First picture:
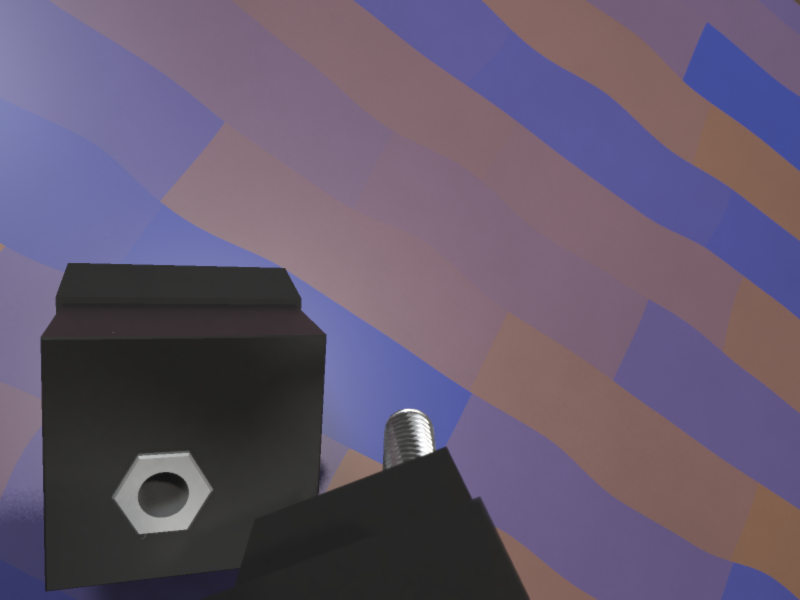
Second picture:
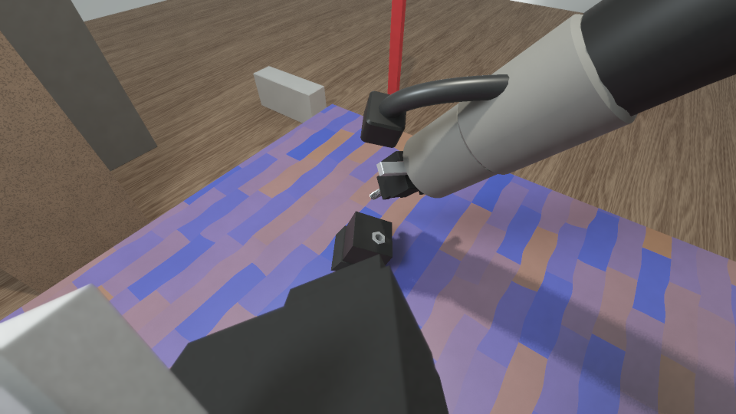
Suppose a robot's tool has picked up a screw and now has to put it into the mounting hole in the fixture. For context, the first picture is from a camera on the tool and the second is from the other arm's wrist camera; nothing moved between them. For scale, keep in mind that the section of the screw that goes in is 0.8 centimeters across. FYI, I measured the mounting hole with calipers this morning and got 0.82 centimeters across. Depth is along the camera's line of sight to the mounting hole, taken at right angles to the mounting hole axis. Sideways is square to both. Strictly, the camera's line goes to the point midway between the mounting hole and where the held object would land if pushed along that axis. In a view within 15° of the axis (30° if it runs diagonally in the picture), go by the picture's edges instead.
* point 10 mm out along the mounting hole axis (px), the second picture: (383, 232)
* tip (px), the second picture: (372, 196)
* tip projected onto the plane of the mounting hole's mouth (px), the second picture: (366, 206)
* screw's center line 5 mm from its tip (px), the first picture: (409, 446)

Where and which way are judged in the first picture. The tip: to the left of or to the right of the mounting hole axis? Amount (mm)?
right, 40 mm

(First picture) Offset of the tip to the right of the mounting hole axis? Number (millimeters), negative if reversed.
40
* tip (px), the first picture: (409, 429)
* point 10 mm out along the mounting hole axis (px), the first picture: (164, 522)
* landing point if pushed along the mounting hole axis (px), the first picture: (376, 395)
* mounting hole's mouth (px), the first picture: (163, 494)
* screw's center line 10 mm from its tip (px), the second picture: (378, 193)
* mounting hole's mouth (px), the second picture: (378, 237)

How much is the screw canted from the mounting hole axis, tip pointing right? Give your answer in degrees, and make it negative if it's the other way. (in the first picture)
21

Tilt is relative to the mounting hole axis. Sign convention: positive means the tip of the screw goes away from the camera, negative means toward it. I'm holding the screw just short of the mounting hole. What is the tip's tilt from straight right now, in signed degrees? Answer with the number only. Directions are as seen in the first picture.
-3

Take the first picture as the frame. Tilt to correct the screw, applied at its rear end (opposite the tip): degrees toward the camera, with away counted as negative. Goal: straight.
3°
